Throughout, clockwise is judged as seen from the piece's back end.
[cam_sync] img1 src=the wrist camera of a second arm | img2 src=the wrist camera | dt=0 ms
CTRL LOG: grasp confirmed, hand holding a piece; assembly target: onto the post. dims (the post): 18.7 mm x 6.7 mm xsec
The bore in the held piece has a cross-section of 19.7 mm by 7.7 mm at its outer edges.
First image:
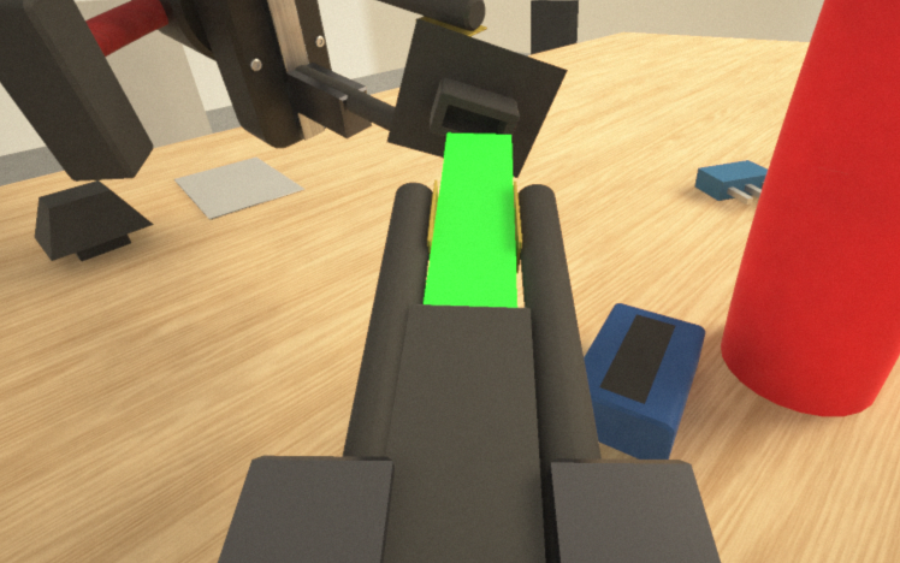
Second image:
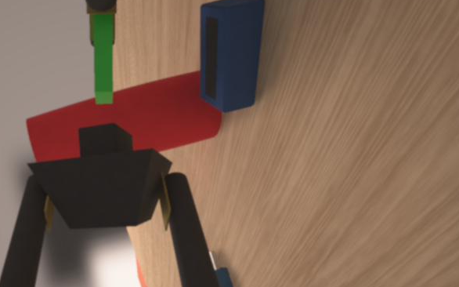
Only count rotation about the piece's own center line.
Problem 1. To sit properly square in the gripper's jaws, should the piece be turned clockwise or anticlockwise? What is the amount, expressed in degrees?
Clockwise, 18°
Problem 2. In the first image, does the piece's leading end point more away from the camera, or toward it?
Toward
